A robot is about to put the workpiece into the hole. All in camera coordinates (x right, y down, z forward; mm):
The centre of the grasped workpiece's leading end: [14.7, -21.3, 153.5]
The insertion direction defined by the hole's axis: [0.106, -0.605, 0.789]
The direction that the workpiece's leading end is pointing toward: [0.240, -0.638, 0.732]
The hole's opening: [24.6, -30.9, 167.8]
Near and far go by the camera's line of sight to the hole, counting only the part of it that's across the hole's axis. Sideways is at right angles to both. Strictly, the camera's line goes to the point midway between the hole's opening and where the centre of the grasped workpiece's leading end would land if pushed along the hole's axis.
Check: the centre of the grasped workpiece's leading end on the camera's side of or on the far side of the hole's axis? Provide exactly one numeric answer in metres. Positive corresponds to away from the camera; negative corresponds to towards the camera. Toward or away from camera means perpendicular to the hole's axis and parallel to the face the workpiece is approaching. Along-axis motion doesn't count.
-0.002
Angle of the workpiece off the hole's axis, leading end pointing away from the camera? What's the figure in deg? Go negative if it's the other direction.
-3
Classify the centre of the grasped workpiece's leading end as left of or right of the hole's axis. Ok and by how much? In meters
left, 0.008 m
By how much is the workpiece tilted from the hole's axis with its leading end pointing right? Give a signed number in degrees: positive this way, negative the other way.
8
